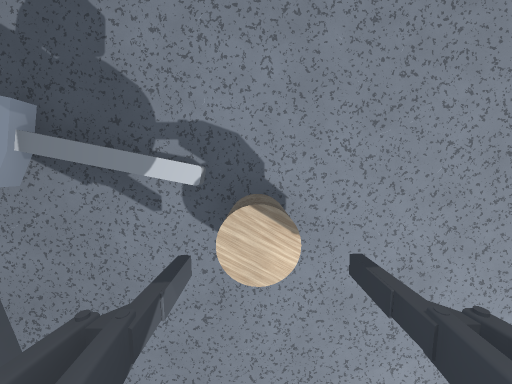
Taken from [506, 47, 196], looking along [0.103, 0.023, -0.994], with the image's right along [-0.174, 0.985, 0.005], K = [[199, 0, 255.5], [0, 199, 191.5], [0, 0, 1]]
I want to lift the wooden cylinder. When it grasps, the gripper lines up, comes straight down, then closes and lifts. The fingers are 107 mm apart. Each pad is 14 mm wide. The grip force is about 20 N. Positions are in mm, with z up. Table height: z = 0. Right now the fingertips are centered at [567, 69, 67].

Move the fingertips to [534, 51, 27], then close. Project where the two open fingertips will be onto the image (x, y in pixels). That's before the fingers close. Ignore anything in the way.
[191, 204] and [316, 203]

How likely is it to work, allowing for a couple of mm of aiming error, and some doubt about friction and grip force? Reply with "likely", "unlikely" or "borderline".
borderline
